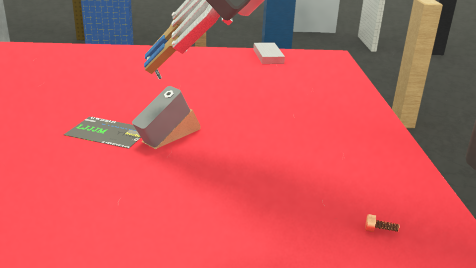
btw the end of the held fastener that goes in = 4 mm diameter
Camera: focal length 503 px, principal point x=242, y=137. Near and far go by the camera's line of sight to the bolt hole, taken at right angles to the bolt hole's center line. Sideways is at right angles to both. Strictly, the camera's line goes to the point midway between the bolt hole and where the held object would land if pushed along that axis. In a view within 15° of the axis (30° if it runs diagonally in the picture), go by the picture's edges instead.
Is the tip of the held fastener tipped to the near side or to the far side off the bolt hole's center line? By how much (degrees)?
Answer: Unclear from this view: probably between 21 deg to the near side and 17 deg to the far side. A closer look or another angle would help.
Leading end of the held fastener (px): x=160, y=78
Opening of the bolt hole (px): x=168, y=93
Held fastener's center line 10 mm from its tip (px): x=156, y=71
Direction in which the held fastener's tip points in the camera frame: [0.25, 0.64, 0.72]
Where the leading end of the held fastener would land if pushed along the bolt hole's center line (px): x=168, y=93
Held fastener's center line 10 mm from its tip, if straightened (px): x=156, y=71
